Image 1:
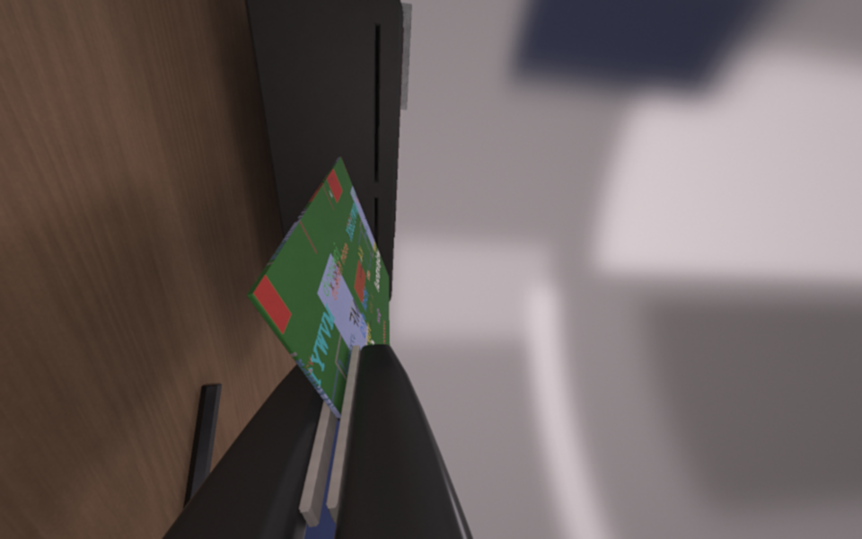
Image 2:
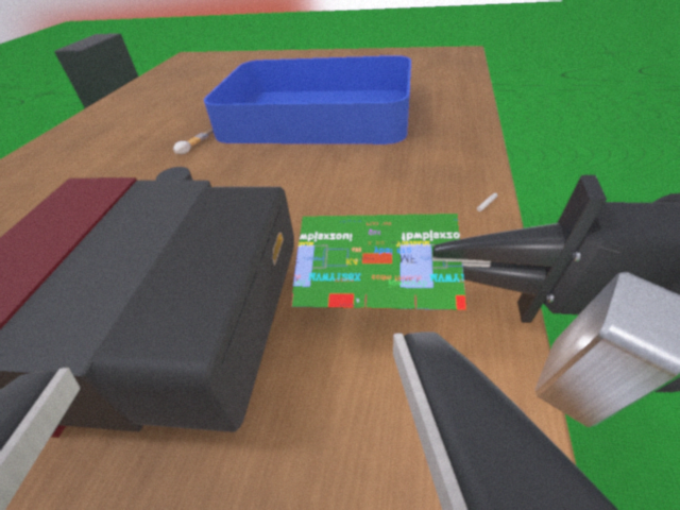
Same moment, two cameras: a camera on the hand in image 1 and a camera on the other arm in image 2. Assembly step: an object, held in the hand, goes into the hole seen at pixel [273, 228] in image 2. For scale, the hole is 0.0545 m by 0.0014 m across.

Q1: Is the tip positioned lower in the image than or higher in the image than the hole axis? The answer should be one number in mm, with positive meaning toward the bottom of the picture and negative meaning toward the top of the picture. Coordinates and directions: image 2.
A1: 16.9
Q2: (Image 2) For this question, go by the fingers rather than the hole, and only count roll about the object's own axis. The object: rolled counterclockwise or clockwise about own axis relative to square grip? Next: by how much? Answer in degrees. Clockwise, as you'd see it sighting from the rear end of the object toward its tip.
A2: counterclockwise, 12°
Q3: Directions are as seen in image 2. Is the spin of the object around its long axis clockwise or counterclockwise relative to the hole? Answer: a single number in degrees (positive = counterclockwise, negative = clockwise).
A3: 20
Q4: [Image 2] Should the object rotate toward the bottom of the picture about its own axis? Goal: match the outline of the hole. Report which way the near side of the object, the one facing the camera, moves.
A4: no
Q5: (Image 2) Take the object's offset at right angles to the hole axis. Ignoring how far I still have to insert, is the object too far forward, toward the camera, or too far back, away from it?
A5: It's too far forward.
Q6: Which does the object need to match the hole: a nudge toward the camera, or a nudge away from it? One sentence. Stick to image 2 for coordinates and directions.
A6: It needs a nudge away from the camera.
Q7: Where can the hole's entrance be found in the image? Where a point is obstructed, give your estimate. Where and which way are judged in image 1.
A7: (375, 251)
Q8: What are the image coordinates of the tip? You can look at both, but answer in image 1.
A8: (366, 223)
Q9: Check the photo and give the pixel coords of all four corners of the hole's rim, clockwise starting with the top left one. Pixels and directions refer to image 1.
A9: (374, 200), (377, 200), (376, 294), (373, 294)
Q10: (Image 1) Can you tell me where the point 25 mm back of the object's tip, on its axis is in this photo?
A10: (362, 251)
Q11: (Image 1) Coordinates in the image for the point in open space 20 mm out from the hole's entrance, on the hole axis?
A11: (372, 272)
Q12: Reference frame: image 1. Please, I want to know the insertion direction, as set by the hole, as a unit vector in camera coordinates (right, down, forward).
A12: [-0.10, -0.51, 0.85]
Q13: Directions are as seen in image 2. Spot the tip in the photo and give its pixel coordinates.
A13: (297, 258)
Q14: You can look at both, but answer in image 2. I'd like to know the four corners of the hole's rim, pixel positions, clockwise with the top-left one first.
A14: (282, 201), (282, 203), (261, 260), (261, 258)
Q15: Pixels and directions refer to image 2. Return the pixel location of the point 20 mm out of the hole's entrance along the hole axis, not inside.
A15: (306, 228)
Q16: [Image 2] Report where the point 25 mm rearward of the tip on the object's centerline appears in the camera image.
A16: (342, 258)
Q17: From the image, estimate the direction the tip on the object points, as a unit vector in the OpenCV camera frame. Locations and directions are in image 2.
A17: [-0.99, 0.00, 0.15]
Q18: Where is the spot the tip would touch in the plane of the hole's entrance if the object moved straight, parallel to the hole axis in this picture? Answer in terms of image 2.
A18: (264, 258)
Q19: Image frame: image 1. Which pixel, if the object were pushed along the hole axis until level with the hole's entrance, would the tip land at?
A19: (369, 208)
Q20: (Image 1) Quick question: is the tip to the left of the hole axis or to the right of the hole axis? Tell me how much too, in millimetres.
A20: left, 5.9 mm
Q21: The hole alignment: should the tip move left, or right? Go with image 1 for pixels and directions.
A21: right
